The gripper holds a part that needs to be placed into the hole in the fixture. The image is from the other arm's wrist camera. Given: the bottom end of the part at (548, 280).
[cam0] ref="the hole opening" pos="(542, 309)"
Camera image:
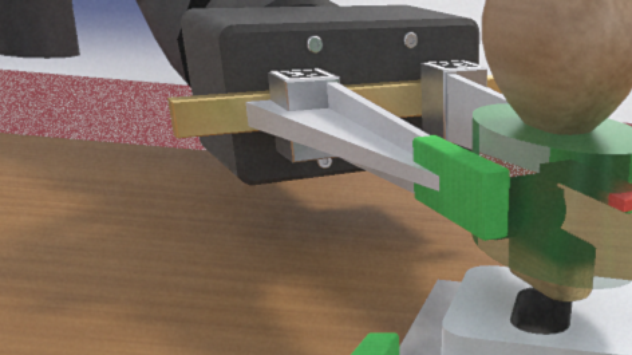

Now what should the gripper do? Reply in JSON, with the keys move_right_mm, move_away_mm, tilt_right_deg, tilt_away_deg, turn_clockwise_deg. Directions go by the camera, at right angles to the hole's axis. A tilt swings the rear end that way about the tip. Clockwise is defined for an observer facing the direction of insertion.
{"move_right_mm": -0.9, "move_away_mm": -5.4, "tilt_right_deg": 2, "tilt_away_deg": 3, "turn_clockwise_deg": 39}
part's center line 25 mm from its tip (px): (554, 185)
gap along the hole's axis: 5.7 mm
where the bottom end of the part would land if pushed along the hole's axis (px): (546, 301)
